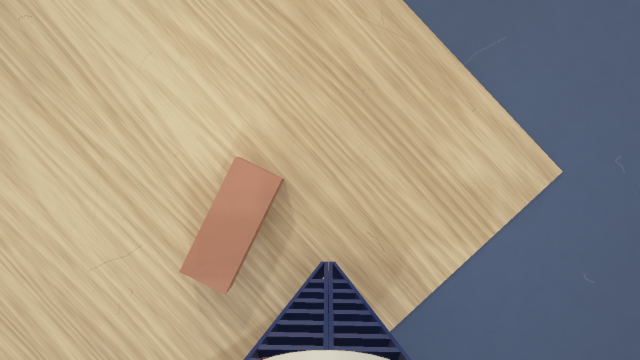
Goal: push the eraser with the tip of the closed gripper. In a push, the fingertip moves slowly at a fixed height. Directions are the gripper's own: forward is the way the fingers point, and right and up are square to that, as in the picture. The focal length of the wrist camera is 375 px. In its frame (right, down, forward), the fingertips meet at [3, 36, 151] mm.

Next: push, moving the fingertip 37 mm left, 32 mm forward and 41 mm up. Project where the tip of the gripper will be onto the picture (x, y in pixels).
[237, 138]

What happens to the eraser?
It slides, and turns counterclockwise by about 45° (seen from above).
